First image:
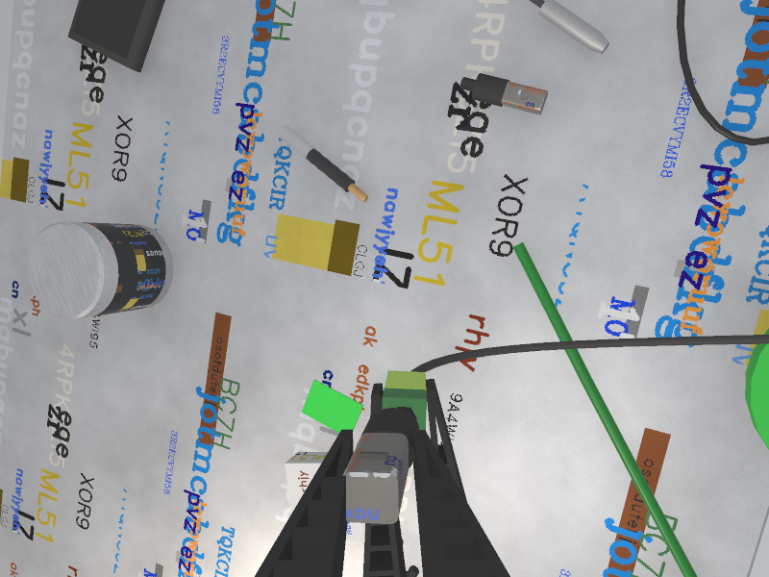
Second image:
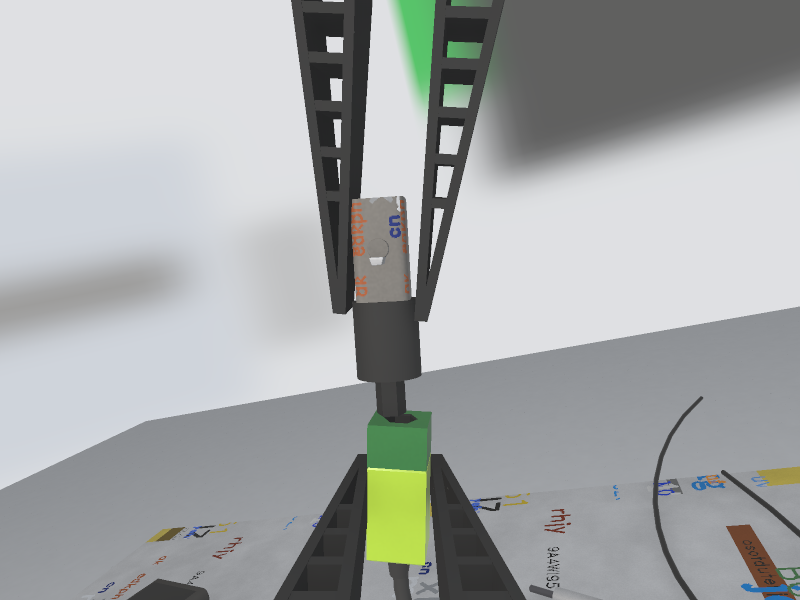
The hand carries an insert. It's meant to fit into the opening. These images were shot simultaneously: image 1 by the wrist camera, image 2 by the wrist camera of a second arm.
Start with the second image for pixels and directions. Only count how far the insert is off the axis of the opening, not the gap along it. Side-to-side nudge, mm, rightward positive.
2.1 mm

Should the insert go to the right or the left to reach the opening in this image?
The right

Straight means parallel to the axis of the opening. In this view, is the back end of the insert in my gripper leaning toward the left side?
Yes
